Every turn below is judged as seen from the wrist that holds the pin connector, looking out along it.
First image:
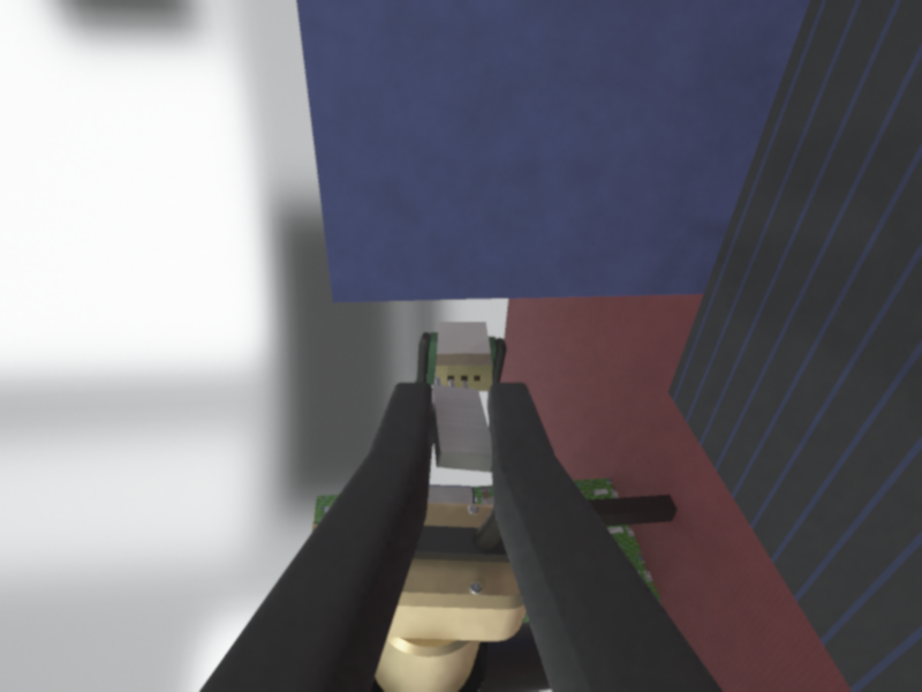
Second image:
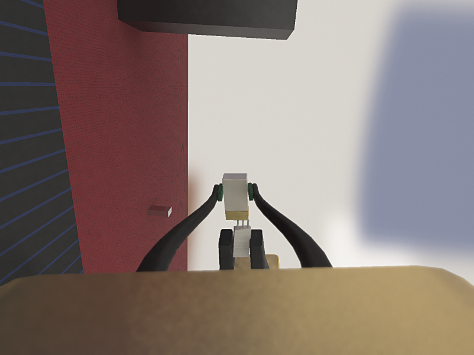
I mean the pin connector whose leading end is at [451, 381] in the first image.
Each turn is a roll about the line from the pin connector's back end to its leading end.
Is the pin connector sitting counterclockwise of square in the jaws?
No
